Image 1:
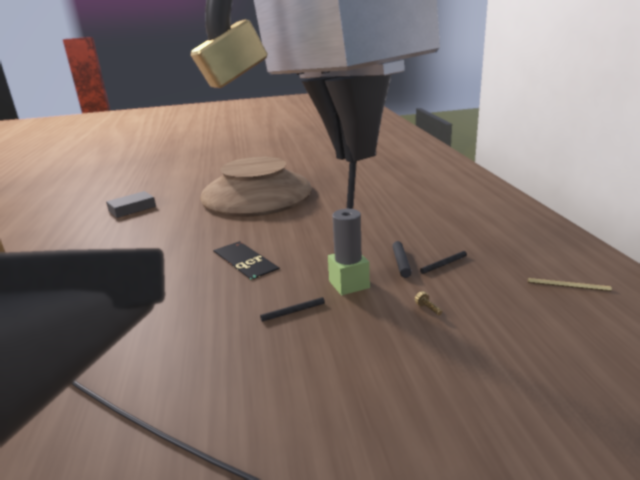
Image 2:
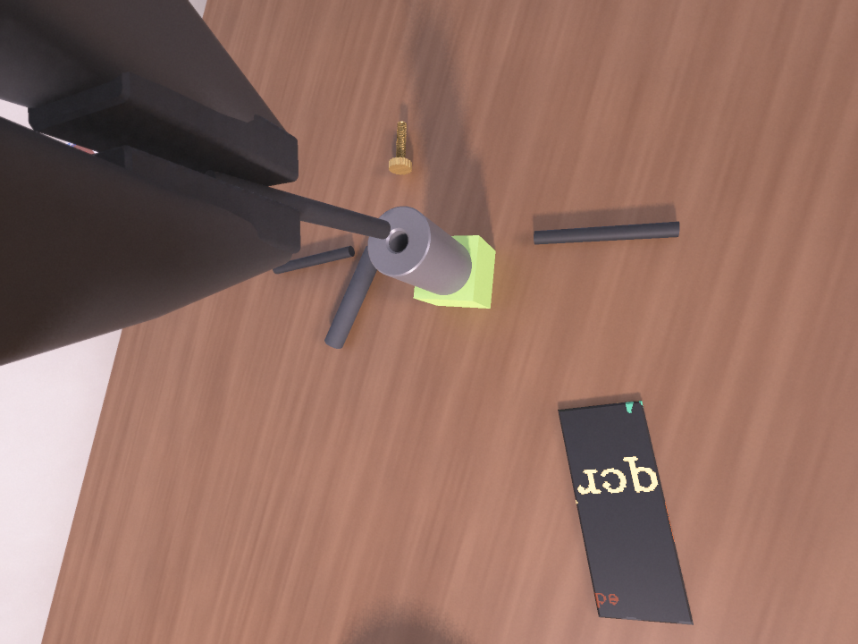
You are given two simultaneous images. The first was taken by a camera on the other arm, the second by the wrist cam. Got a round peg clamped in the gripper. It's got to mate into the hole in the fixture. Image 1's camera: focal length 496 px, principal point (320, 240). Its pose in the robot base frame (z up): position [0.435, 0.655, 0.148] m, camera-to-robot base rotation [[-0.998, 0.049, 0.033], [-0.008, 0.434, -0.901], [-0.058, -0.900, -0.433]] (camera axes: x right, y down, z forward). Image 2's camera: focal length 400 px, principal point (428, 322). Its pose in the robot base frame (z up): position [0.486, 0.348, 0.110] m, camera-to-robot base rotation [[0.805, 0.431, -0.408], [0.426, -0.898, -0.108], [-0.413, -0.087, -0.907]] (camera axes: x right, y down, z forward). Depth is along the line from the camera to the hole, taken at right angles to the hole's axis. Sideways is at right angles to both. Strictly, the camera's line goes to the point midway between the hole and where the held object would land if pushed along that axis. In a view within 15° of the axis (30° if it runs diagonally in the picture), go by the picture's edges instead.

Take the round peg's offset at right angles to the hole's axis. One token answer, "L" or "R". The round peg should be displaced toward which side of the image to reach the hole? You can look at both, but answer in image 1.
L

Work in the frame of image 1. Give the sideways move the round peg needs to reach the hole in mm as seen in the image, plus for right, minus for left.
-2.3 mm

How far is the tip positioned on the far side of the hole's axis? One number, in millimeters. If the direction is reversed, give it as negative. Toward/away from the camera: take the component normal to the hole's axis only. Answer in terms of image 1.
-0.8

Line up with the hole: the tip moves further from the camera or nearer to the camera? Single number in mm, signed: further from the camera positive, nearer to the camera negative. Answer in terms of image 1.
0.8

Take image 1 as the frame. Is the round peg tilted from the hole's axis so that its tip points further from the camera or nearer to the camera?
nearer

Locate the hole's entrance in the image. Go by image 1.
(346, 213)

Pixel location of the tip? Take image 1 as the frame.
(349, 208)

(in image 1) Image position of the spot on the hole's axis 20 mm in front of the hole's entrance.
(345, 185)

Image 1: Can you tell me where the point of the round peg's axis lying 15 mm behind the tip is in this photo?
(351, 185)

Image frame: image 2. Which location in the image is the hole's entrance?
(397, 240)

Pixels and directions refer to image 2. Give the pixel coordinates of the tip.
(383, 229)

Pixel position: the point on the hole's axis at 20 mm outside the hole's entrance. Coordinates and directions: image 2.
(352, 215)

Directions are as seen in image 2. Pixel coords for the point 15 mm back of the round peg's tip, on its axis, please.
(339, 218)

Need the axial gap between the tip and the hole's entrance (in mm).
4.3

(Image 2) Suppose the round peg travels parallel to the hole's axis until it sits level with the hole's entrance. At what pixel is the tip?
(391, 234)

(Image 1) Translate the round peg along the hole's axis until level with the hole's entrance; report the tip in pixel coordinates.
(350, 214)

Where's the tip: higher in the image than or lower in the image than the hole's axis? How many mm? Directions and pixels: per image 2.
0.7 mm higher
